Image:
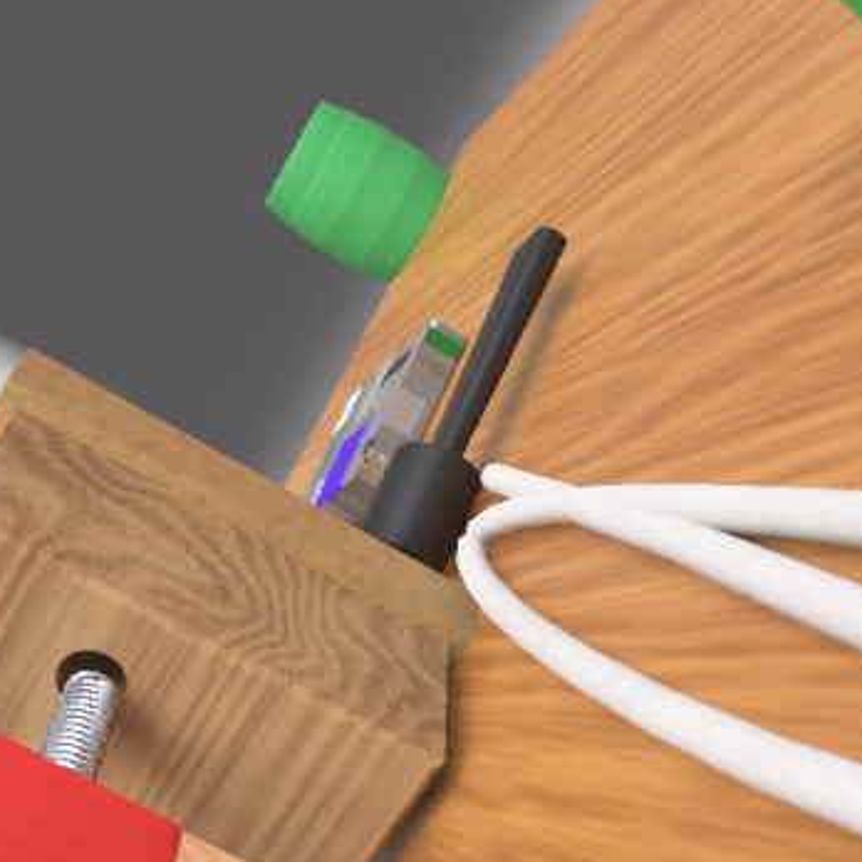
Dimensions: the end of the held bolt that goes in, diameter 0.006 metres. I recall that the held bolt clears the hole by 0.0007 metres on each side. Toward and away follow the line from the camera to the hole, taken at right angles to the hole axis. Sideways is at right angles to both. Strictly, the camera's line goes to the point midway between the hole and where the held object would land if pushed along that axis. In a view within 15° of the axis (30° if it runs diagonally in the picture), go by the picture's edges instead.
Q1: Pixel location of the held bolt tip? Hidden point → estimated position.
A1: (93, 694)
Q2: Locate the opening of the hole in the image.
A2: (91, 681)
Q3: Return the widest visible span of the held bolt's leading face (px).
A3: 58
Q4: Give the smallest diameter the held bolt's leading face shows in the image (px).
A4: 47
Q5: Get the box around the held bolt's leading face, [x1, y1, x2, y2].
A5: [64, 669, 121, 717]
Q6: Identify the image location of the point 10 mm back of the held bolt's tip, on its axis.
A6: (73, 749)
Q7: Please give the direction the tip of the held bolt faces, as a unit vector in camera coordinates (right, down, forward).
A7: [0.00, -0.49, 0.87]
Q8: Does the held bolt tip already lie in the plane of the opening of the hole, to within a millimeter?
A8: Yes
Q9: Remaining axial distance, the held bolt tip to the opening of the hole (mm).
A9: 0.2 mm
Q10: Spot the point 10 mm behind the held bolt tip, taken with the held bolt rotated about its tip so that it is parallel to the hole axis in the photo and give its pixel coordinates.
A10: (71, 746)
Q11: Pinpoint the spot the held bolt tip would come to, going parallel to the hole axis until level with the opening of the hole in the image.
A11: (93, 692)
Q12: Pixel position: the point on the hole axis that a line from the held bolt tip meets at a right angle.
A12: (90, 682)
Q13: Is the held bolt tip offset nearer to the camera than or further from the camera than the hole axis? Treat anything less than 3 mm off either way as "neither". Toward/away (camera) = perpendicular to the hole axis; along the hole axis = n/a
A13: neither
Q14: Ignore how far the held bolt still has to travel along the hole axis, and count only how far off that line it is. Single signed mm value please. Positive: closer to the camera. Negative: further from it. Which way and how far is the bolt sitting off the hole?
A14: -1.2
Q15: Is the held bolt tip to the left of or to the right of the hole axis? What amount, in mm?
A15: 0.6 mm right
